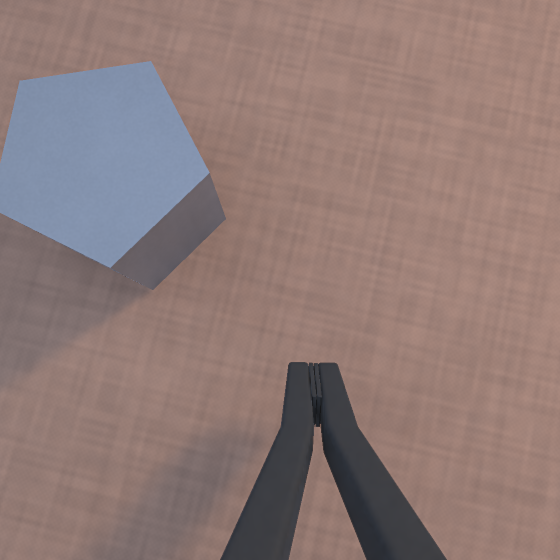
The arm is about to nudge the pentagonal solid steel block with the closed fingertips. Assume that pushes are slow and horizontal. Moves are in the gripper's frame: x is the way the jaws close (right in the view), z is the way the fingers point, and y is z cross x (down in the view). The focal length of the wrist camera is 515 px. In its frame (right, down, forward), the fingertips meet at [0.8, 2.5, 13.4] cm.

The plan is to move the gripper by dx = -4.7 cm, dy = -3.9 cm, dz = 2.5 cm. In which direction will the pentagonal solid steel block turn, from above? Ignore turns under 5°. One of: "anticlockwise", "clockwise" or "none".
none
